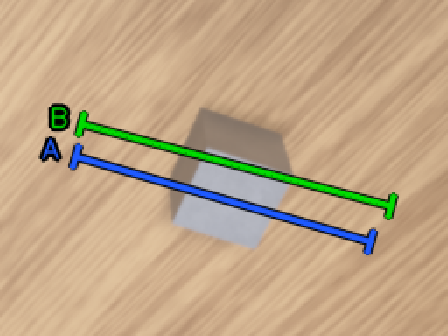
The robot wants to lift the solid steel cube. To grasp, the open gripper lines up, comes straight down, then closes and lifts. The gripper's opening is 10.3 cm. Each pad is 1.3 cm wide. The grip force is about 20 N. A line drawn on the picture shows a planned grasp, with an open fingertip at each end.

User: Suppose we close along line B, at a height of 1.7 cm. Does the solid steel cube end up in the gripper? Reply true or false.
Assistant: true
